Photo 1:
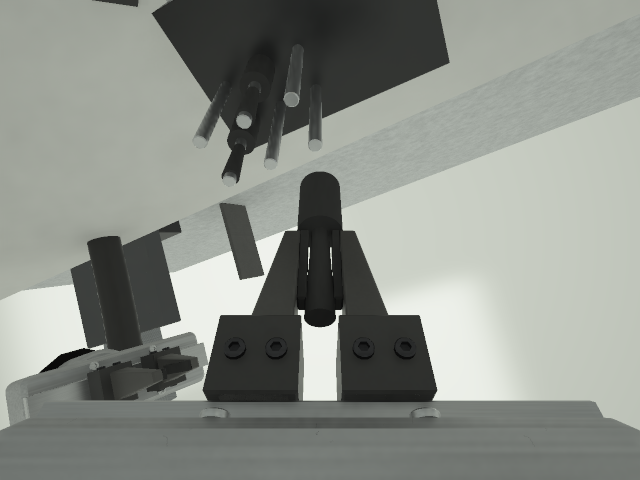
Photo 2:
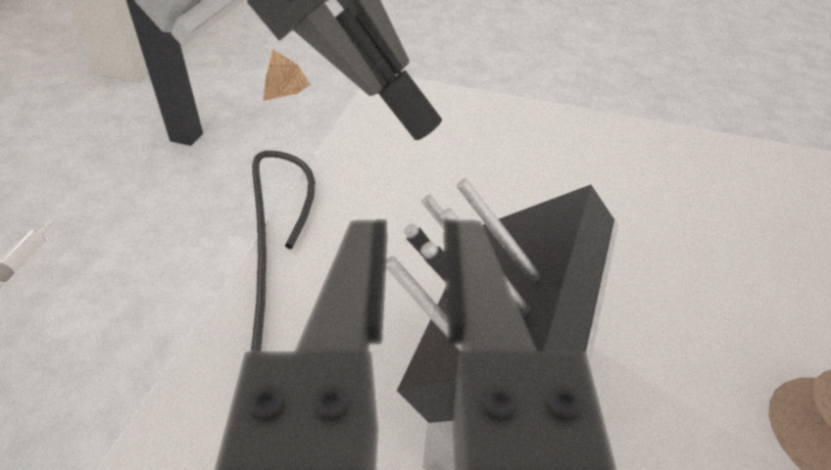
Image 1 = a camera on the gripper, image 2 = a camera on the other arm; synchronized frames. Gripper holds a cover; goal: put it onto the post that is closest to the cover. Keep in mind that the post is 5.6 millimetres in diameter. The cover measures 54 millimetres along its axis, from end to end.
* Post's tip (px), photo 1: (315, 146)
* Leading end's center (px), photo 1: (319, 187)
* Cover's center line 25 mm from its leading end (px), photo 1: (319, 236)
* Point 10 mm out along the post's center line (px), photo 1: (315, 159)
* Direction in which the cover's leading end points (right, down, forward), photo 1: [0.00, -0.68, 0.73]
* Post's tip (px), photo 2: (461, 182)
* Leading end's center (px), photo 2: (428, 129)
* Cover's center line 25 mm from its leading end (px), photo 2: (389, 78)
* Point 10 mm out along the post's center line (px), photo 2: (446, 163)
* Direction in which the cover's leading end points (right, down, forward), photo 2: [0.61, 0.72, 0.35]
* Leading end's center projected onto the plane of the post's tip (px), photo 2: (466, 178)
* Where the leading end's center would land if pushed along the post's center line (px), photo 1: (319, 150)

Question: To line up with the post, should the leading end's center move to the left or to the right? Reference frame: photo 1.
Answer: Left

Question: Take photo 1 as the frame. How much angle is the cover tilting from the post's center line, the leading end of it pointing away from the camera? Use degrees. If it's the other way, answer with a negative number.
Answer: 0

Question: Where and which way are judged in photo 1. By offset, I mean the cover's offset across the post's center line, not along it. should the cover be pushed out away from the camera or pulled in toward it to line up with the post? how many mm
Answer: pulled in toward the camera, 1.7 mm

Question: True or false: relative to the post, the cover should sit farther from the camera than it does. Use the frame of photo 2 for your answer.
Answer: True

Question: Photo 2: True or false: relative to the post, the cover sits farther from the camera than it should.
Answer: False
